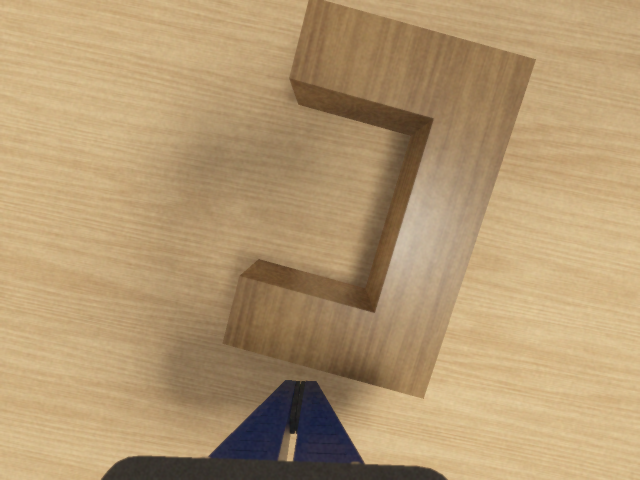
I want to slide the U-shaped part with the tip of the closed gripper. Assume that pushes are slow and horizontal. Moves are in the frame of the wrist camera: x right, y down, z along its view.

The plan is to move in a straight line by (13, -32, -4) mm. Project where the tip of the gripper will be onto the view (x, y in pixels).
(333, 308)

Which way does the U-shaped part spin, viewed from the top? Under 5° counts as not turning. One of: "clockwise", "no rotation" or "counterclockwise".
no rotation
